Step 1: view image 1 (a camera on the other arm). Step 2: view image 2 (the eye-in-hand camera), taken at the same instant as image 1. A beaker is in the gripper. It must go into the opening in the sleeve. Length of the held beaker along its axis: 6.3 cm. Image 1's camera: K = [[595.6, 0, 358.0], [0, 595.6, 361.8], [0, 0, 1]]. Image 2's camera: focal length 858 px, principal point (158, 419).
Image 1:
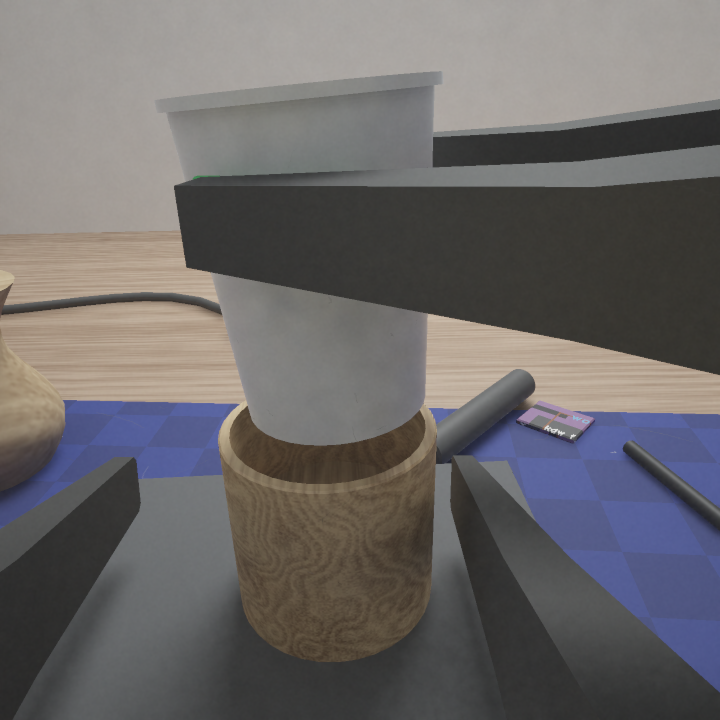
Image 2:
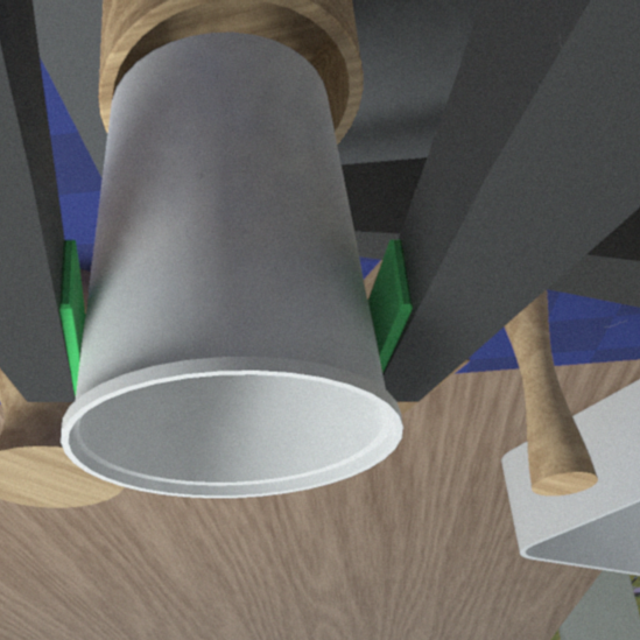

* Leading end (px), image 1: (337, 397)
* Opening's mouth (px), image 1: (327, 424)
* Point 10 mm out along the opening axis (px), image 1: (325, 384)
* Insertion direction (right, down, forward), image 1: [0.03, 0.90, 0.43]
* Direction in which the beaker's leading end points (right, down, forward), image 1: [0.09, 0.91, 0.41]
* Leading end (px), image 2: (218, 119)
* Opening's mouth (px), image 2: (229, 104)
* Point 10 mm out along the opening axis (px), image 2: (231, 144)
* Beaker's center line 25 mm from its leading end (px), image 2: (222, 234)
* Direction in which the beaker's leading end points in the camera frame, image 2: [0.00, -0.92, 0.40]
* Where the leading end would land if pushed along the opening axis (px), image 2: (217, 96)
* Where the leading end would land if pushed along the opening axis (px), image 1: (338, 419)
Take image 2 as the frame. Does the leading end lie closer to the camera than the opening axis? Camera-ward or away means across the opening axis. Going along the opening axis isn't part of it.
Yes
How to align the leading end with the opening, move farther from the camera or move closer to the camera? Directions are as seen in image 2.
Farther
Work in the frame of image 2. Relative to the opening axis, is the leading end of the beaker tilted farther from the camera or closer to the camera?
Closer
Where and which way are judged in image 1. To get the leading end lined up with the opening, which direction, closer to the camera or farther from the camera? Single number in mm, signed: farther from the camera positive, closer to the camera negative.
-1.8
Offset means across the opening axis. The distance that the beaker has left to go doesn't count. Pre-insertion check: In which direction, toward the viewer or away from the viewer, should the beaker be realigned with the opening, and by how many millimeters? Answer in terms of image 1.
Toward the viewer, 1.8 mm
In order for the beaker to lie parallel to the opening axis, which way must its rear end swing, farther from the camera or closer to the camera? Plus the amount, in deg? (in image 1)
1.2° closer
